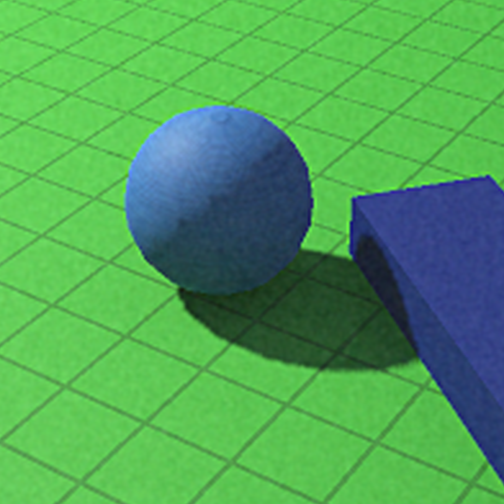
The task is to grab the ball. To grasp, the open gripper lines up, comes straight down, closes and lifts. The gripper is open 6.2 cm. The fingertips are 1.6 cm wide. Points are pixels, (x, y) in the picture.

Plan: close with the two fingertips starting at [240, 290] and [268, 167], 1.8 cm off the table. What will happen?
It's held firmly, and lifts cleanly.
